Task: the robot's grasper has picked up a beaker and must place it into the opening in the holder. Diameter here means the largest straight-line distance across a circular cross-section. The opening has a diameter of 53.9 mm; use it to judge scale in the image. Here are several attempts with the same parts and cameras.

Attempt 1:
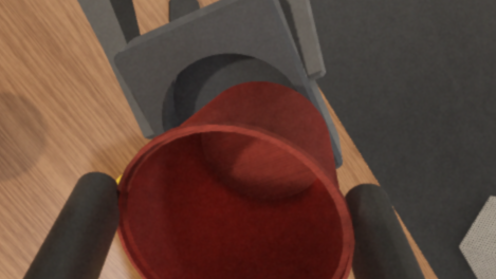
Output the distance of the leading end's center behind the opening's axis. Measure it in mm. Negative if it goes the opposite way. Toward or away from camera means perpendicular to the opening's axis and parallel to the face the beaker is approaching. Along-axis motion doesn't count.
-6.4

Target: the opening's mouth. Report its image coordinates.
(232, 122)

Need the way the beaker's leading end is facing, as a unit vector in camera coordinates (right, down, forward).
[0.22, -0.37, 0.90]

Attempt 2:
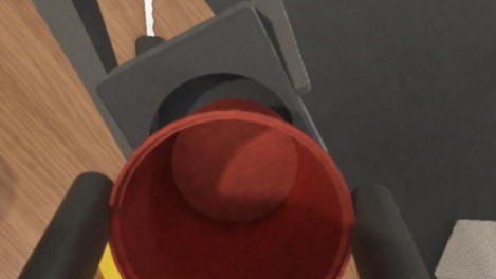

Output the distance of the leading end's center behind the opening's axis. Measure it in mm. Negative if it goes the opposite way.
-1.7

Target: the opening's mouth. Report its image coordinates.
(223, 144)

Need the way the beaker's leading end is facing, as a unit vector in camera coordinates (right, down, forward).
[0.02, -0.20, 0.98]

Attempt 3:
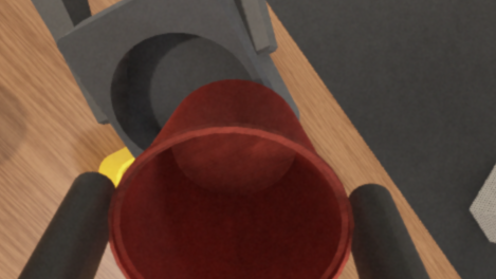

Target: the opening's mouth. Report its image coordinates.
(183, 103)

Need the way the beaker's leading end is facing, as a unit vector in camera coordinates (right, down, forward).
[0.02, -0.39, 0.92]

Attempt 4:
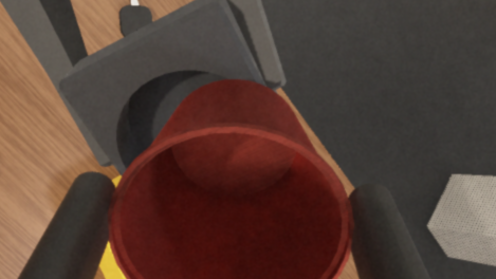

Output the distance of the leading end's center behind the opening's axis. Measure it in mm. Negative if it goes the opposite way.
-8.5

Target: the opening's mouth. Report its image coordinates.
(193, 142)

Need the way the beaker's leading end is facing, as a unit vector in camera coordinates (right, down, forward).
[0.02, -0.39, 0.92]

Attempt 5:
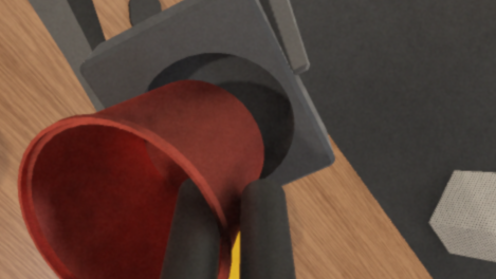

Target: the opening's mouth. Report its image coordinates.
(215, 127)

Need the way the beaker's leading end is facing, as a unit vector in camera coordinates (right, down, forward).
[0.36, -0.34, 0.87]

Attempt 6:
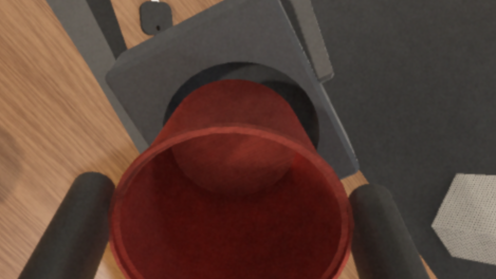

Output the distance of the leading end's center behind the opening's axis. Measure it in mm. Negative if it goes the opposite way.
-2.8

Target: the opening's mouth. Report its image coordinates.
(240, 135)

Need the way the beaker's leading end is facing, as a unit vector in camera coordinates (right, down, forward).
[0.02, -0.39, 0.92]

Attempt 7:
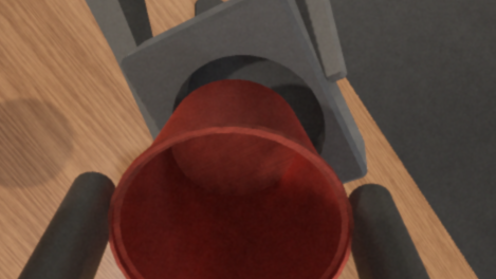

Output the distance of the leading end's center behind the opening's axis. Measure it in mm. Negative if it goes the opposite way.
-0.8

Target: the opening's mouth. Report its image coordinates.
(246, 128)

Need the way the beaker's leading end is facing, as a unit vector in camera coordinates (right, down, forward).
[0.02, -0.39, 0.92]

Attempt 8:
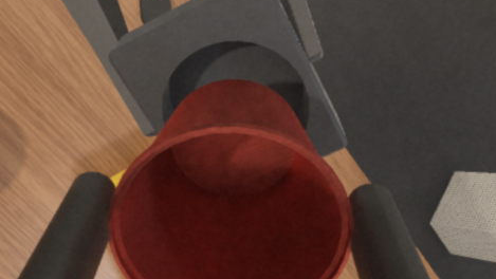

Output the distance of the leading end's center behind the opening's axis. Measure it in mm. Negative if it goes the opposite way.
0.0

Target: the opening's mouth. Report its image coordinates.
(235, 111)

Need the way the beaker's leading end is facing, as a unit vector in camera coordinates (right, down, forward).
[0.02, -0.39, 0.92]
